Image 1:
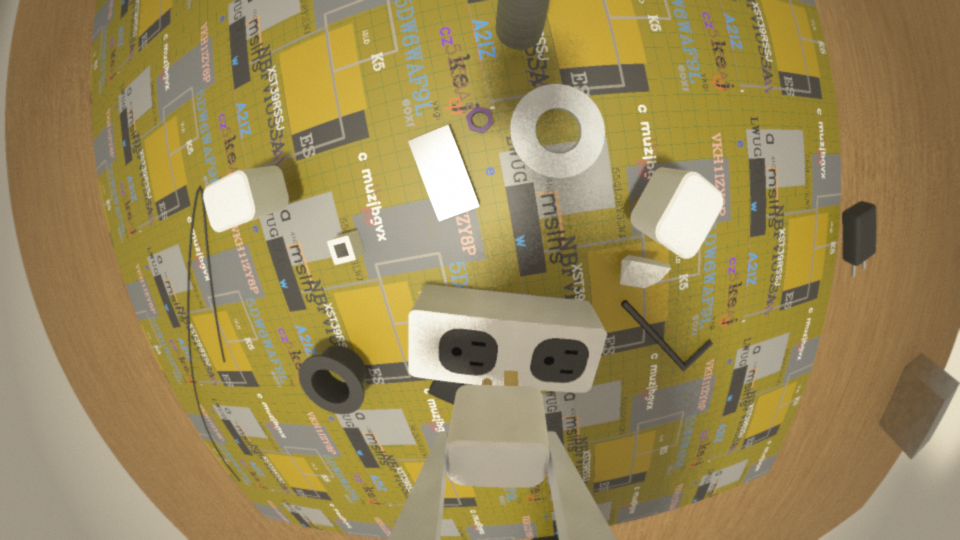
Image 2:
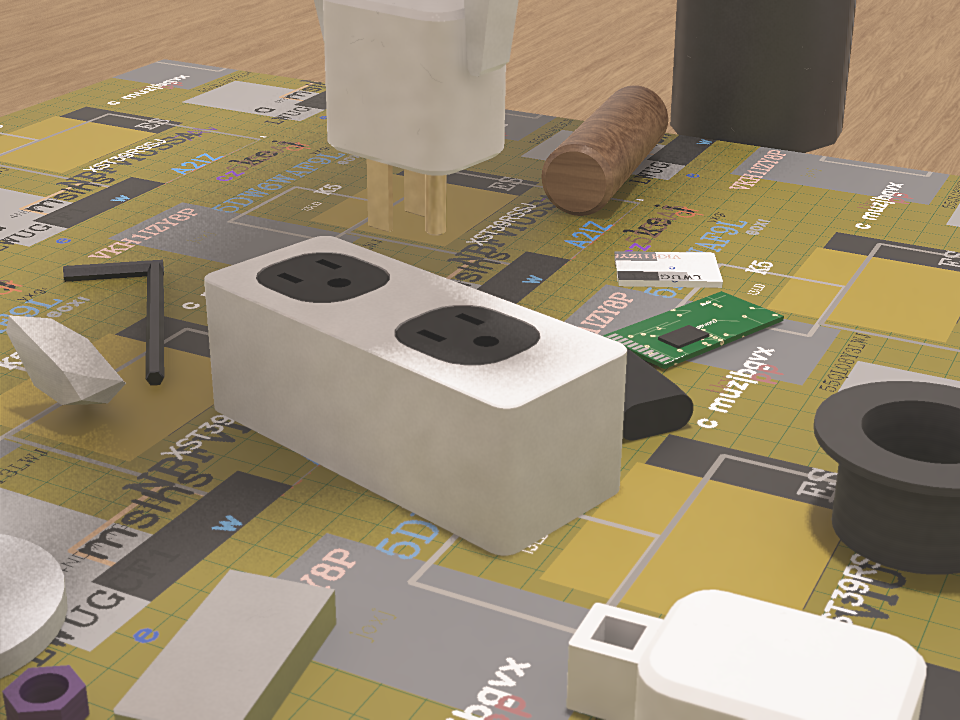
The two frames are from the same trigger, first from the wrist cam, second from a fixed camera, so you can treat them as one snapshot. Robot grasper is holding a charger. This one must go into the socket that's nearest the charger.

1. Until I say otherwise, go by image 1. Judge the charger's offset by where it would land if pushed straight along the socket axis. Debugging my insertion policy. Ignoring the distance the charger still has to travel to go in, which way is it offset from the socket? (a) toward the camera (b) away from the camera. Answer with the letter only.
b

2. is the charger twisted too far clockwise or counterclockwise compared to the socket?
counterclockwise

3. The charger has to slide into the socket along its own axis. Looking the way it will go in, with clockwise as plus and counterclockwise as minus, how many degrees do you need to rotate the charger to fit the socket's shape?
+5°

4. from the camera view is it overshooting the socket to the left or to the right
to the right

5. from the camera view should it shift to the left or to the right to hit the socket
to the left

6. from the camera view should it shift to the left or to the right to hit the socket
to the left
